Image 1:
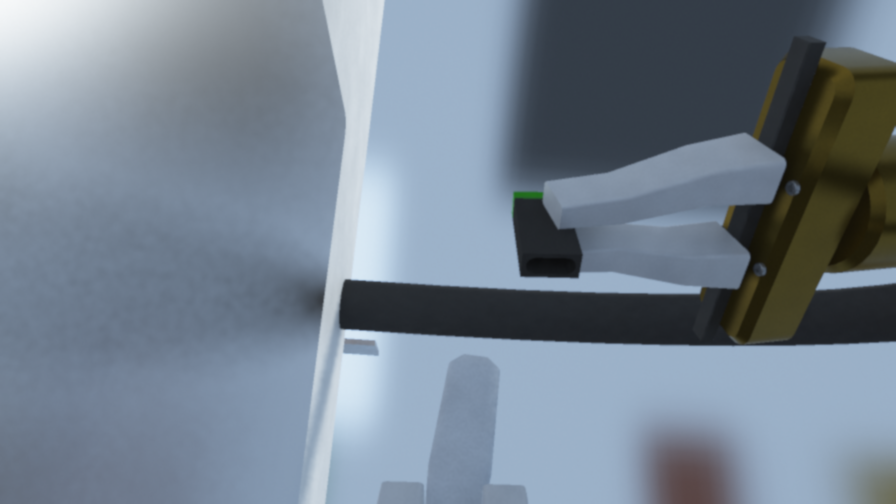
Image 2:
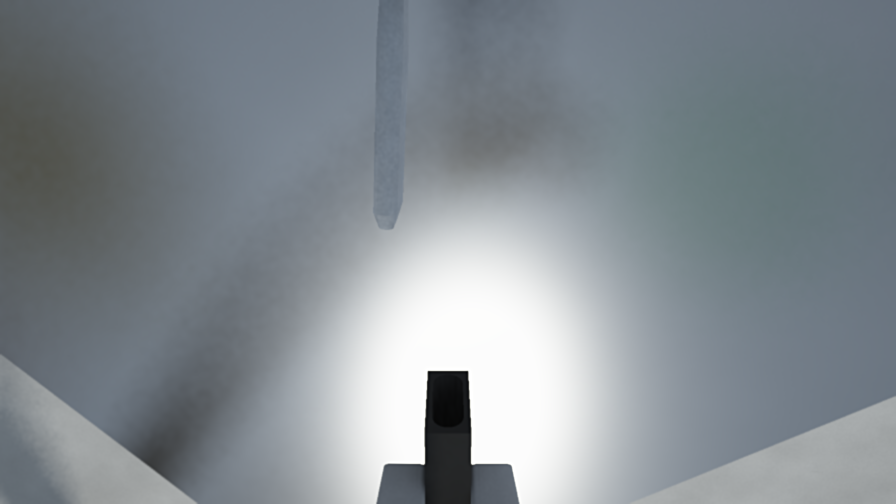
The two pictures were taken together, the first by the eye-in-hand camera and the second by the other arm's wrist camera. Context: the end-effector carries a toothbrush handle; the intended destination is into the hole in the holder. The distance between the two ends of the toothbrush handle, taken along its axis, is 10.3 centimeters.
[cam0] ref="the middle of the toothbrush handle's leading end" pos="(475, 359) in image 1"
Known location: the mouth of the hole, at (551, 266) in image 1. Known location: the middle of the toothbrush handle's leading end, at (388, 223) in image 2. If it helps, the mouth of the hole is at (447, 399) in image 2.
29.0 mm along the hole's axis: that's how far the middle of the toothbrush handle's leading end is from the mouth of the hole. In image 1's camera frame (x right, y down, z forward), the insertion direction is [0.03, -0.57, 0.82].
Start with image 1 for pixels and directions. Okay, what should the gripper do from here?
Tilt the toothbrush handle's back end 6° right and 5° farther from the camera, pivoting on its leading end. Twist it 2° counterclockwise, as seen from its back end. Move the toothbrush handle 2.60 cm right and 0.93 cm closer to the camera. Then push it straight in.
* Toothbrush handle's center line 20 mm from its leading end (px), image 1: (468, 410)
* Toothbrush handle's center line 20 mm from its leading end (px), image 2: (390, 132)
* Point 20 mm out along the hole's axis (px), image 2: (447, 317)
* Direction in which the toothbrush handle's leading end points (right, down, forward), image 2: [-0.06, 0.94, 0.34]
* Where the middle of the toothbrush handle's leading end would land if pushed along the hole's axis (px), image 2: (393, 332)
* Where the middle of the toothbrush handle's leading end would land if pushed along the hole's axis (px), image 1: (474, 296)

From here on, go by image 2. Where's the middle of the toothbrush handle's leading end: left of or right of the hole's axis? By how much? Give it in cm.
1.17 cm left

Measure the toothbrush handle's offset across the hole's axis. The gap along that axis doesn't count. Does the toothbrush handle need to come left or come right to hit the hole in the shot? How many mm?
Right, 11.7 mm
